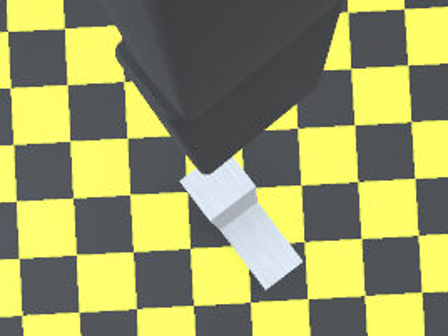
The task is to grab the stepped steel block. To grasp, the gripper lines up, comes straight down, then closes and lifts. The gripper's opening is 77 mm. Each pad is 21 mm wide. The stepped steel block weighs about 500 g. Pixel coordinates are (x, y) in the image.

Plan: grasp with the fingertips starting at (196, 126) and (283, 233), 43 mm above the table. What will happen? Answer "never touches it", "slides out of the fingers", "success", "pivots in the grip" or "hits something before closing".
success
